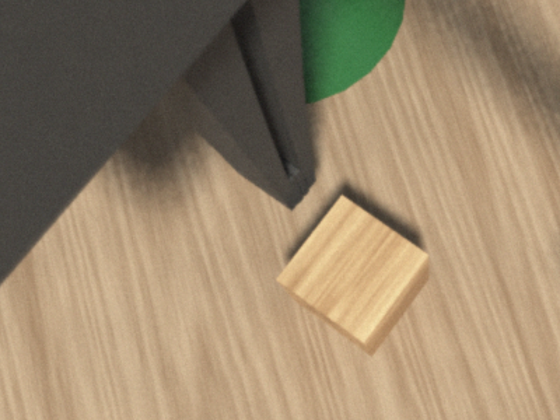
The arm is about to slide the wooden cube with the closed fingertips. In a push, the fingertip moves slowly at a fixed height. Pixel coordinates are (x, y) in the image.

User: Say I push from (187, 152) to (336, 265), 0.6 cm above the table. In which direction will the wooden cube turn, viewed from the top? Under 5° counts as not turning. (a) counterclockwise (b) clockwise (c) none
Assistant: c
